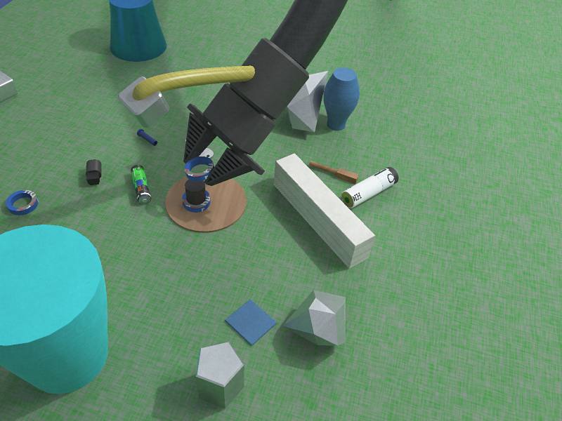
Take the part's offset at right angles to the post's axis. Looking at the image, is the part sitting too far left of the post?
No
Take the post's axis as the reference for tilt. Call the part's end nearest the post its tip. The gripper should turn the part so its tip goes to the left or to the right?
So the tip goes to the left.
